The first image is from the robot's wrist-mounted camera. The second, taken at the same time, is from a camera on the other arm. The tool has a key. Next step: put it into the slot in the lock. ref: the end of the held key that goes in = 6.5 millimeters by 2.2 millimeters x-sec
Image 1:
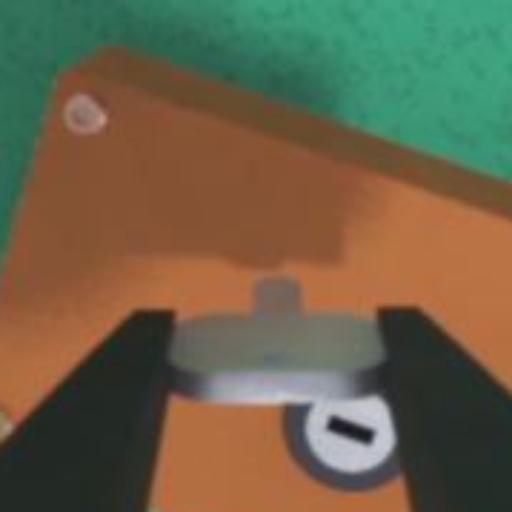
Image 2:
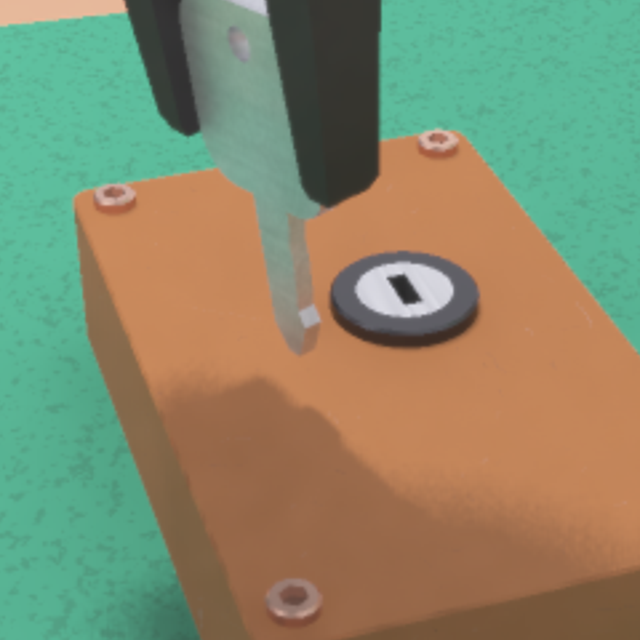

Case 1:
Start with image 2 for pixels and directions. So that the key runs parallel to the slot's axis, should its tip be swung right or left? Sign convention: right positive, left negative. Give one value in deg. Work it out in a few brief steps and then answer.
Tip at (302, 349)
30 mm back along its center line: (264, 116)
If it were straight, that would be at (299, 121)
The difference has a component of 35.4 px left
At about 9.32 px/mm, that's 35.4 / 9.32 = 3.8 mm
Its back end leans asin(3.8 / 30) = 7° that way, so its tip points right
Answer: -7

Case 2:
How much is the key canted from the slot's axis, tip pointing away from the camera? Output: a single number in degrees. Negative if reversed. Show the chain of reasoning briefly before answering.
If it were straight, the key would be seen about 54° from end-on
It's seen about 58° from end-on
Its back end leans 58 - 54 = 4° farther from the camera, so its tip points closer to the camera
Answer: -4

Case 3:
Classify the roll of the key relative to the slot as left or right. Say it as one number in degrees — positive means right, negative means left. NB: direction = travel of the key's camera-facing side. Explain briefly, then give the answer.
Across its tip, its midline runs from (295, 353) to (310, 345)
Matched to the slot, that would run from (293, 352) to (311, 347)
So it's rolled about 19° right
Answer: 19

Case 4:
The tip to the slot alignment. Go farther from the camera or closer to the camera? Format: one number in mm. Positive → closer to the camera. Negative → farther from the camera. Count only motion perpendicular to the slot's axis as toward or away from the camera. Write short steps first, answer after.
Image 2: tip at (302, 349), slot at (404, 289)
Image 1: tip at (276, 283), slot at (350, 430)
Let g be the gap along the axis, d the offset away from image 2's camera, and s the offset to the right in image 2
s ≈ -12.4 mm
In image 2 it looks -7.3 mm out along the axis: 0.83 g + 0.55 d + 0.02 s = -7.3
In image 1 it looks -12.8 mm across the axis (right is positive): 0.87 d - 0.49 s = -12.8
Solving: g = 5.9 mm, d = -21.7 mm
Answer: -21.7
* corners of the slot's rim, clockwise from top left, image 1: (330, 413), (377, 430), (370, 446), (324, 430)
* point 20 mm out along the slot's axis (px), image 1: (340, 495)
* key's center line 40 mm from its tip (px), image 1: (277, 376)
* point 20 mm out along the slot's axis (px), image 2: (408, 152)
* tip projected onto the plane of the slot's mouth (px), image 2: (303, 391)
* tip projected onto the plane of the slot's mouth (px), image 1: (281, 270)

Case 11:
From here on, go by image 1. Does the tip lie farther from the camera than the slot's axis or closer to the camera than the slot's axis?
closer

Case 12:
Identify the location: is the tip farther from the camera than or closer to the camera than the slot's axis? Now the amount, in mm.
closer, 20.4 mm
